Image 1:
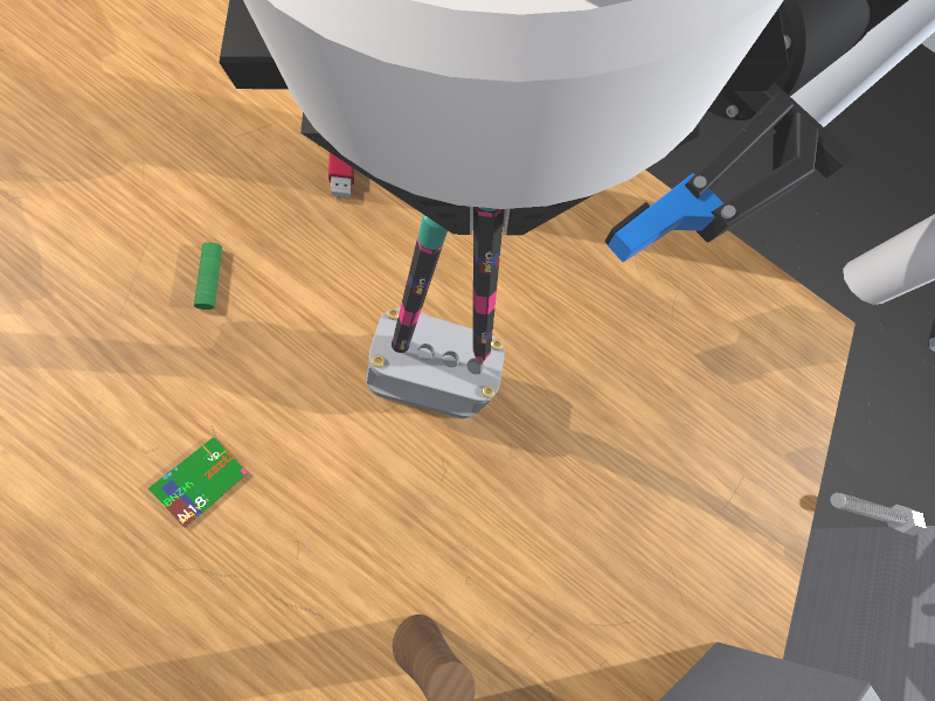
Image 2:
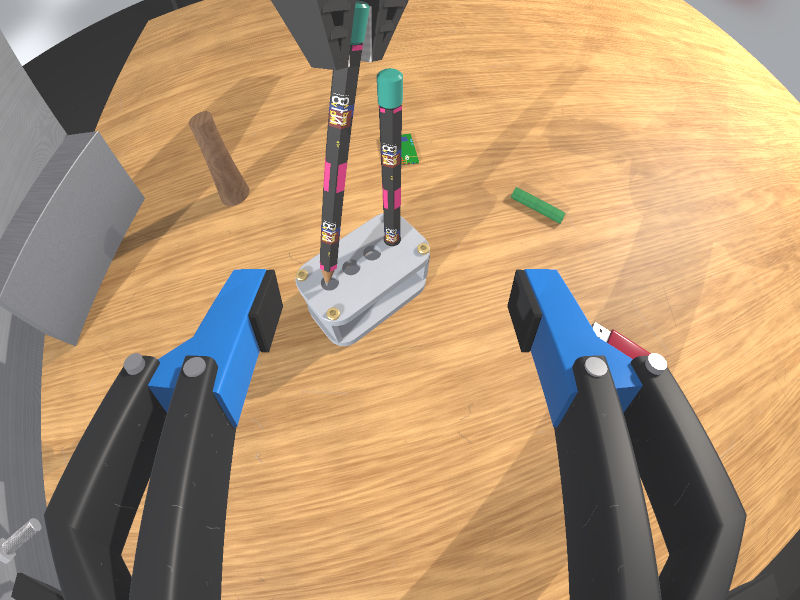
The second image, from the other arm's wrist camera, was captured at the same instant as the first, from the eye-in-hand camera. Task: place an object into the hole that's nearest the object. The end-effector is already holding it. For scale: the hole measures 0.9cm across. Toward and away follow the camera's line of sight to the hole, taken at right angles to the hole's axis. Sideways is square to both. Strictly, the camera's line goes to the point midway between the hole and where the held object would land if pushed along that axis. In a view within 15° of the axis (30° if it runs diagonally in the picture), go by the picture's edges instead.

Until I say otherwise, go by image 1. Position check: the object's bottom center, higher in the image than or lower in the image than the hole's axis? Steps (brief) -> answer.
Bottom at [481, 364], hole at [475, 366]
Gap along the axis ≈ 1.6 mm
Pushed straight in, it lands at [480, 365]
Its miss has a component of 1.5 px up in the image
Scale that way ≈ 1.84 px/mm
Offset = 1.5 / 1.84 = 0.8 mm
So: Higher

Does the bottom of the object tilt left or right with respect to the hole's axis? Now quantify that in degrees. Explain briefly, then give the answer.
Bottom at [481, 364]
50 mm back along its center line: [483, 315]
If it were straight, that would be at [515, 318]
The difference has a component of 31.3 px left
At about 2.4 px/mm, that's 31.3 / 2.4 = 13.0 mm
Its upper end leans asin(13.0 / 50) = 15° that way, so its bottom points right
So: 15 deg right

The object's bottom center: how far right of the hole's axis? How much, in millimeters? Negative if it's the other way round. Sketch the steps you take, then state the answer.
Bottom at [481, 364], hole at [475, 366]
Gap along the axis ≈ 1.6 mm
Pushed straight in, it lands at [480, 365]
Its miss has a component of 4.7 px right
Scale that way ≈ 1.91 px/mm
Offset = 4.7 / 1.91 = 2.5 mm
So: 2.5
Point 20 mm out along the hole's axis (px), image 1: [487, 350]
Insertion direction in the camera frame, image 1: [-0.25, 0.39, 0.89]
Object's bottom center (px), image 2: [327, 285]
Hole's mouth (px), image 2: [329, 282]
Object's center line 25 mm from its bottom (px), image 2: [329, 248]
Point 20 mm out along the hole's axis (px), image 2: [323, 260]
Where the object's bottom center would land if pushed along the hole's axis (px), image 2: [327, 286]
